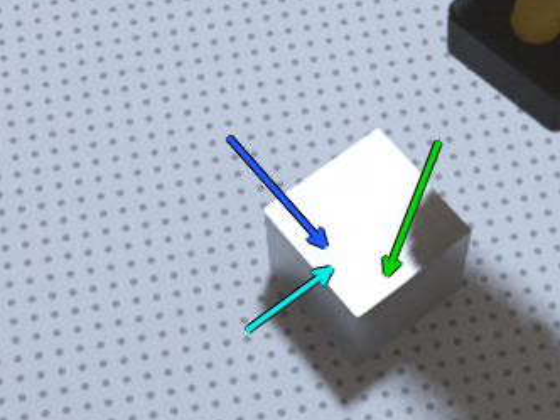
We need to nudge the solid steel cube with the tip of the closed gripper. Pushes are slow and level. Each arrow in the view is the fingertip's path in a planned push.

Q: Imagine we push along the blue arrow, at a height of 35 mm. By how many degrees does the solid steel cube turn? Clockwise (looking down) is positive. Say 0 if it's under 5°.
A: -18
